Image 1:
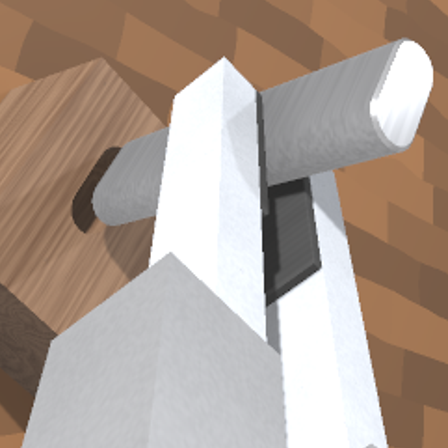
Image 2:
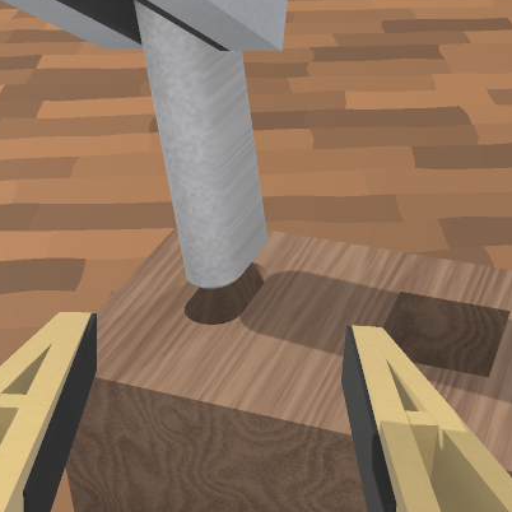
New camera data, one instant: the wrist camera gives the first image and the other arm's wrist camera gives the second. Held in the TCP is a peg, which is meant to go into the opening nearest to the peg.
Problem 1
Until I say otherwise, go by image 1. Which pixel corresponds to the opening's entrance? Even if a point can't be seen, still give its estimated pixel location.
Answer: (104, 189)

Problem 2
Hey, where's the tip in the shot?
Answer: (123, 182)

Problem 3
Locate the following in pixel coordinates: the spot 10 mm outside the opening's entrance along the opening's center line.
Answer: (128, 185)

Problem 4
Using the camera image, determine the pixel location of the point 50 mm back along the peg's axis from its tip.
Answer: (253, 140)

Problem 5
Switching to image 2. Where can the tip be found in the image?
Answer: (228, 260)

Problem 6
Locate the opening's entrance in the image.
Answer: (226, 291)

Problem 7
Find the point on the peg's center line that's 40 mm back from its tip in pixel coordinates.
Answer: (197, 67)

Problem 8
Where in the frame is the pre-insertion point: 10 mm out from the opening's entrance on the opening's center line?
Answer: (224, 249)

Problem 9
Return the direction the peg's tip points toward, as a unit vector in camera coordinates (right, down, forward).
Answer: [0.11, 0.85, 0.52]

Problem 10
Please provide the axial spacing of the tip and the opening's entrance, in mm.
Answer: 6.6 mm

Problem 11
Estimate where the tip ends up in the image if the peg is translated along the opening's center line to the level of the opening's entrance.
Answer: (230, 287)

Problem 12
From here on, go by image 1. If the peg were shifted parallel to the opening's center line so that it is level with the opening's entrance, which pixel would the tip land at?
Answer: (107, 185)

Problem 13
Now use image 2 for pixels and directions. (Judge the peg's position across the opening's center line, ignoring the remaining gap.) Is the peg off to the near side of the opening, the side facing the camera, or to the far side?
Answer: far

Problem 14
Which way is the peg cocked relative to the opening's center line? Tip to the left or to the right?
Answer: right

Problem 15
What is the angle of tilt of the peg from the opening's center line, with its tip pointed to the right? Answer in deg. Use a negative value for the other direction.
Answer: 5

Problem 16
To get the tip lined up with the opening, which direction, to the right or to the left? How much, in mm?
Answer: left, 0.8 mm

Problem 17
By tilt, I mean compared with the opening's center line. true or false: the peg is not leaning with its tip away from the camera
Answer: true

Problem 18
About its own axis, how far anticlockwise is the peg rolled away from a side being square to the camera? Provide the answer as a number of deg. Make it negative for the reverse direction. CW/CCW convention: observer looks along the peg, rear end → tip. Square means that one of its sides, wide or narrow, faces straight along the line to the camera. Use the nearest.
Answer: -29
